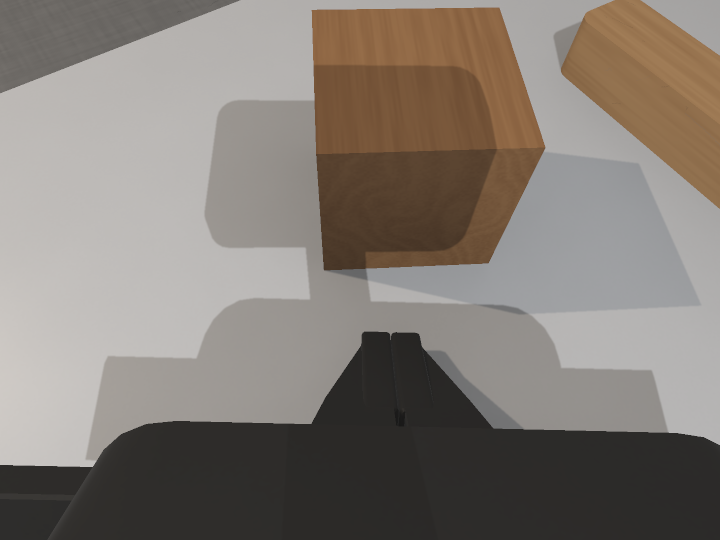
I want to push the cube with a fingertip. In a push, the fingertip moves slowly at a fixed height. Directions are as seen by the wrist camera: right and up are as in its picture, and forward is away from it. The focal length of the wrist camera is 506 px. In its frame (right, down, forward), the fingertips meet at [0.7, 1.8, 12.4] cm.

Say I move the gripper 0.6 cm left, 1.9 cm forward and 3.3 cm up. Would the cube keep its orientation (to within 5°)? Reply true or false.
false
